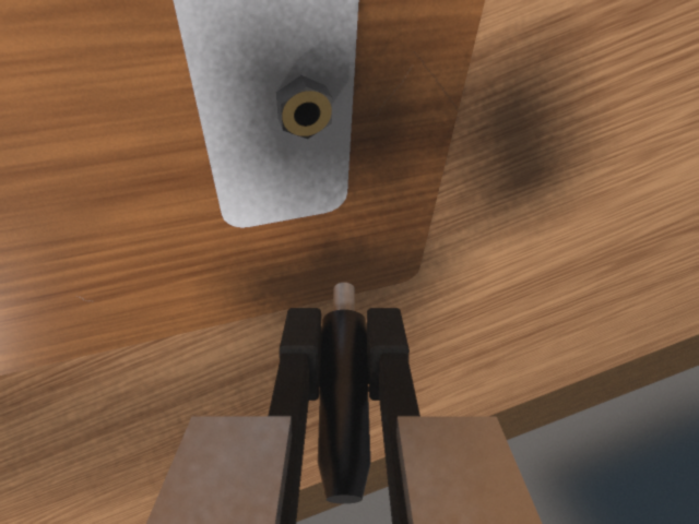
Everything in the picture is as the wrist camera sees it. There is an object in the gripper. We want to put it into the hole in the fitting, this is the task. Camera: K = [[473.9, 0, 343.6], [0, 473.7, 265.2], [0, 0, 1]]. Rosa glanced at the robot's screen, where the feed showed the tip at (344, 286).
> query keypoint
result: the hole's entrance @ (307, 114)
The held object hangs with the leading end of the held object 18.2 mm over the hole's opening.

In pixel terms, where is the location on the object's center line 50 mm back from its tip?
(344, 488)
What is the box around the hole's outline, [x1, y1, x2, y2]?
[293, 101, 320, 126]
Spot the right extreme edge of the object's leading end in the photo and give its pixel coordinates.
(351, 285)
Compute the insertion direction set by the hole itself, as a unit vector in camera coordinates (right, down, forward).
[-0.29, -0.75, 0.60]
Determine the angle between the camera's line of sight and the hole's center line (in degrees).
35 deg
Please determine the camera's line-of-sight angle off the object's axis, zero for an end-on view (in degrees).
54 deg
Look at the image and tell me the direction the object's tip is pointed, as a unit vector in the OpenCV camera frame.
[0.00, -0.78, 0.62]
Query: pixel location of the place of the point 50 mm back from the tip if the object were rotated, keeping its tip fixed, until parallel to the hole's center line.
(415, 477)
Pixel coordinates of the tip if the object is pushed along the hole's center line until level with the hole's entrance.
(325, 237)
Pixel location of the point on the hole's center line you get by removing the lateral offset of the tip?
(329, 166)
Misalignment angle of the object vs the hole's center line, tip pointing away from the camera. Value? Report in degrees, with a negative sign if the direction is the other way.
4
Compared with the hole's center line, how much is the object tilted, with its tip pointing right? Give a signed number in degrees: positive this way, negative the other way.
16
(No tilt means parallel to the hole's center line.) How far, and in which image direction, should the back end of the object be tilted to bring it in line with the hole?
16° to the right
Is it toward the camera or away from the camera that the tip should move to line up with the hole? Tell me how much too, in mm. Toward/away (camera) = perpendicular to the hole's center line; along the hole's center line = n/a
Toward, 40.9 mm
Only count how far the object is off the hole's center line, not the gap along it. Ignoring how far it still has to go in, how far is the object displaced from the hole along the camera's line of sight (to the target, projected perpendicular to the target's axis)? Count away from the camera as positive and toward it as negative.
+40.9 mm
